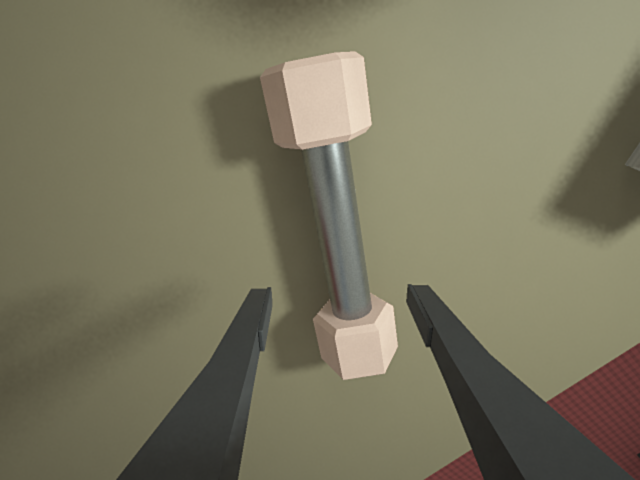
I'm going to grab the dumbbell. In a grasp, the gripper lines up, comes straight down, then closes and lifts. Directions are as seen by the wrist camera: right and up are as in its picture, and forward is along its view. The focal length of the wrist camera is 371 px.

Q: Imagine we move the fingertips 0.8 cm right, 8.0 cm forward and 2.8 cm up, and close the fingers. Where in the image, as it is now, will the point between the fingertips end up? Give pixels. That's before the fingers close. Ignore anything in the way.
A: (346, 222)

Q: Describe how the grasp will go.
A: It's held firmly, and lifts cleanly.
